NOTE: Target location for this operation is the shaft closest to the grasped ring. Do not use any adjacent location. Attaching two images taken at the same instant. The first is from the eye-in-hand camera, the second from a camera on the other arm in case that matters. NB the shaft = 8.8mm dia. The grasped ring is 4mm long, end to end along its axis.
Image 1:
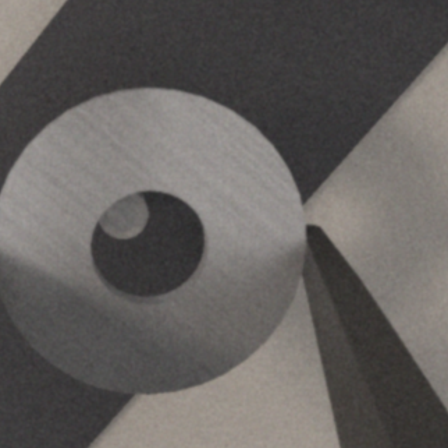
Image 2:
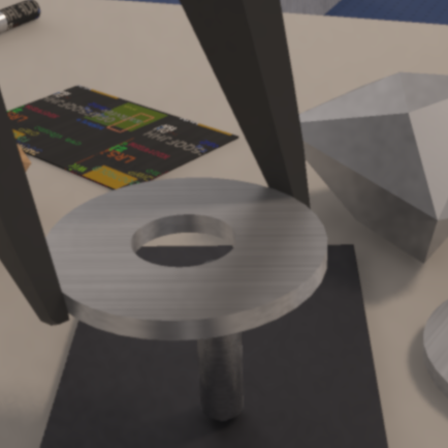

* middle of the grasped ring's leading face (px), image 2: (184, 258)
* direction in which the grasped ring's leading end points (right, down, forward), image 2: [0.06, 0.89, 0.45]
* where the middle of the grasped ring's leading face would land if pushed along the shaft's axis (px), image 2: (185, 265)
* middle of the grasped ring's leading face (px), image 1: (147, 242)
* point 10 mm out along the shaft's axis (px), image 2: (213, 219)

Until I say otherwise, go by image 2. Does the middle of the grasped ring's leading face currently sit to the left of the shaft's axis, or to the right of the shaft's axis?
left

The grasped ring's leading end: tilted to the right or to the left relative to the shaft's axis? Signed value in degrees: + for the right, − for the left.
0.0

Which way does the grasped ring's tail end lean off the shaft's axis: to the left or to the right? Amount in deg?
0.0°
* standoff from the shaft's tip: 1 mm
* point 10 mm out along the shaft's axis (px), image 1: (126, 231)

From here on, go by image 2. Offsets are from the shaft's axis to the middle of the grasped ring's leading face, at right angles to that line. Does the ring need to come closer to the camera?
Yes.
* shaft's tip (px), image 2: (215, 266)
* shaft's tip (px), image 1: (123, 217)
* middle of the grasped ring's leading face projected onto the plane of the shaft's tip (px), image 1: (146, 240)
